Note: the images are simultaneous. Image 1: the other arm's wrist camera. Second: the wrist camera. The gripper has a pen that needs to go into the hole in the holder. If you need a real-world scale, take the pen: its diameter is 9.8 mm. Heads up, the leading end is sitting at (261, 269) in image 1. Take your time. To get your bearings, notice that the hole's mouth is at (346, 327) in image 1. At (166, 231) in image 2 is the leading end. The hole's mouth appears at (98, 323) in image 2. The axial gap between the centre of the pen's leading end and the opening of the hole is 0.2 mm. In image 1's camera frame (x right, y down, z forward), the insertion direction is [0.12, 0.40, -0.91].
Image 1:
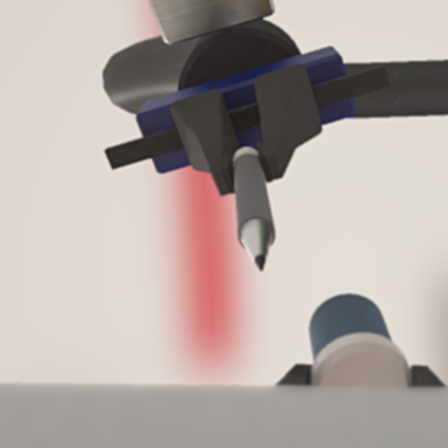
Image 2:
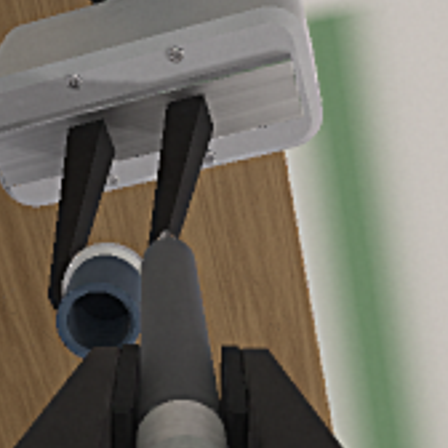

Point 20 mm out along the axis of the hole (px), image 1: (337, 291)
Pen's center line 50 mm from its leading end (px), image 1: (252, 203)
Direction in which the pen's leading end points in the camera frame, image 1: [0.16, 0.39, -0.91]
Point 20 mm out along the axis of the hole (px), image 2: (88, 359)
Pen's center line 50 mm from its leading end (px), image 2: (172, 313)
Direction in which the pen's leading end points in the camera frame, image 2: [-0.04, -0.29, 0.96]
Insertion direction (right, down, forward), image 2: [0.00, -0.29, 0.96]
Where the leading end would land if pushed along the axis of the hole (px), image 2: (166, 231)
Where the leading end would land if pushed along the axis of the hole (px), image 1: (261, 269)

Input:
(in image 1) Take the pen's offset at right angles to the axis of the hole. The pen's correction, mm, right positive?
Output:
17.5 mm

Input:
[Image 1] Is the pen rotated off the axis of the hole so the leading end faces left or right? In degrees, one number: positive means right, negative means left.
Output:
2

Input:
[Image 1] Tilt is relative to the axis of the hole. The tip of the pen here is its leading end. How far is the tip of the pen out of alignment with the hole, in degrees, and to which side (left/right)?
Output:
2 degrees, right

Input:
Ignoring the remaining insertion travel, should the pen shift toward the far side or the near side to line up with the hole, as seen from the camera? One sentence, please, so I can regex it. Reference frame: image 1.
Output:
It should shift toward the far side.

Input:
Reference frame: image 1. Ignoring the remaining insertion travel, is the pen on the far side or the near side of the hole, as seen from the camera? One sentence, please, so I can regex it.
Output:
It is on the near side.
